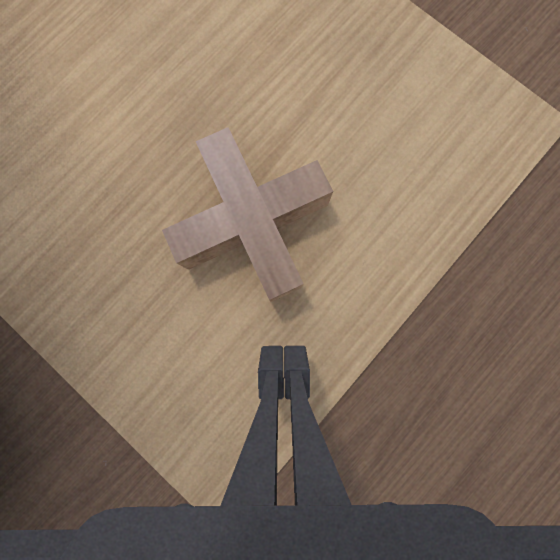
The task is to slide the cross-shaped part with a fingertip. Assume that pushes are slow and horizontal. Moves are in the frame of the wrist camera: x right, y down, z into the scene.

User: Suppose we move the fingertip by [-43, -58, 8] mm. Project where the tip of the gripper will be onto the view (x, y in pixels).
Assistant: [190, 229]

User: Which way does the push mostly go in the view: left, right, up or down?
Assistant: up

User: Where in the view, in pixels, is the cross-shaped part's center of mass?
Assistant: [250, 217]

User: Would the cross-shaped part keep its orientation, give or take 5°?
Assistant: No.

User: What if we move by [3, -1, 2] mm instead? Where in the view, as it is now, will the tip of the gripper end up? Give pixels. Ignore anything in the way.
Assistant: [290, 355]

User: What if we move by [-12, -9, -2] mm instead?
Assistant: [255, 340]
